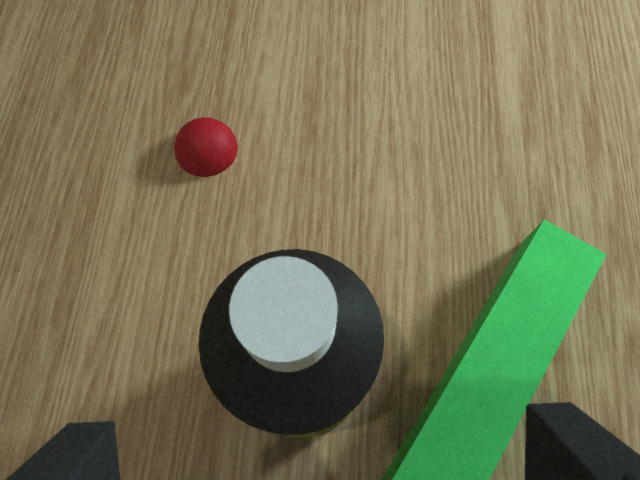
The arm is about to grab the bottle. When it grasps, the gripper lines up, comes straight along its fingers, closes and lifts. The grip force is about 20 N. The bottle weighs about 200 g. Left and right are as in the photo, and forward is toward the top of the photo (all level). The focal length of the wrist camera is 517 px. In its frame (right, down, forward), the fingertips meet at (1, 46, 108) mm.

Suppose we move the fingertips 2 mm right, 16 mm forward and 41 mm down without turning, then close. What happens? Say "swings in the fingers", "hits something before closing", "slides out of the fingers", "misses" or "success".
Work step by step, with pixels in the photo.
Open fingertips: (183, 401) and (471, 389)
Their height above the table: 96 mm
Way in: clear.
The fingers overlap it by 5 mm from their tips.
They meet a corner or a slope.
That's too steep for friction to hold.
Answer: slides out of the fingers

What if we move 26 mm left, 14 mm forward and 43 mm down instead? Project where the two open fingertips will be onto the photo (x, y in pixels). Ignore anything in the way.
(91, 409) and (378, 398)

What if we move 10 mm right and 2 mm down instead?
(168, 467) and (567, 450)
